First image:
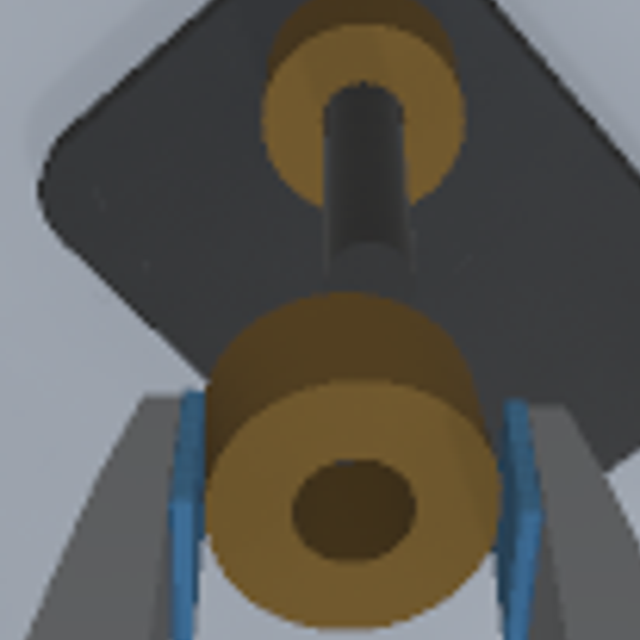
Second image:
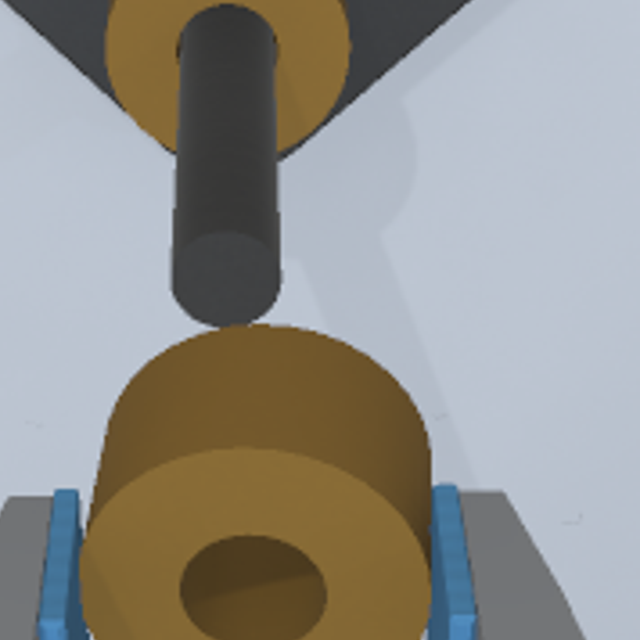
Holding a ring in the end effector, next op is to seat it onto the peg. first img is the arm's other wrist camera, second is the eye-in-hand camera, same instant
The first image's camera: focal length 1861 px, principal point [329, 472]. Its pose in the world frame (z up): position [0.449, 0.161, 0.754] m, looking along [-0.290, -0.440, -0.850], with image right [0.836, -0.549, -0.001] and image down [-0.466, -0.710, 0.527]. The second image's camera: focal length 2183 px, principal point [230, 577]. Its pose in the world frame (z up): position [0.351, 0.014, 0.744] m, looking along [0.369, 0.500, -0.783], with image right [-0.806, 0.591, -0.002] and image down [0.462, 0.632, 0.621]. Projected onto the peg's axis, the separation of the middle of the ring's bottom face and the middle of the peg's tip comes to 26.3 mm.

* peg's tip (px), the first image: [369, 284]
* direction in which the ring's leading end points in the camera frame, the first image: [-0.07, -0.53, 0.85]
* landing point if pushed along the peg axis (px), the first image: [338, 283]
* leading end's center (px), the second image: [267, 462]
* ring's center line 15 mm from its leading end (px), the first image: [353, 507]
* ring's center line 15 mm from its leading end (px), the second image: [253, 588]
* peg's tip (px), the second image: [225, 280]
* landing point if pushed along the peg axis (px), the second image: [263, 280]
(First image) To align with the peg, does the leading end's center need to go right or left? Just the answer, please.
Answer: right
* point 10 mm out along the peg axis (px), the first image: [371, 330]
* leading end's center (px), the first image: [339, 415]
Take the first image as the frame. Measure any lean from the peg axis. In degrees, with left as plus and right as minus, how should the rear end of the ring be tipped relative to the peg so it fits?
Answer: +4°
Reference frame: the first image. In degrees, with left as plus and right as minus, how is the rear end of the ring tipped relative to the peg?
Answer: -4°
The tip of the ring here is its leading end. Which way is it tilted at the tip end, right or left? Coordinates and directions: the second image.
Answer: right
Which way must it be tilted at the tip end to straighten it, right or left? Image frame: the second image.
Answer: left
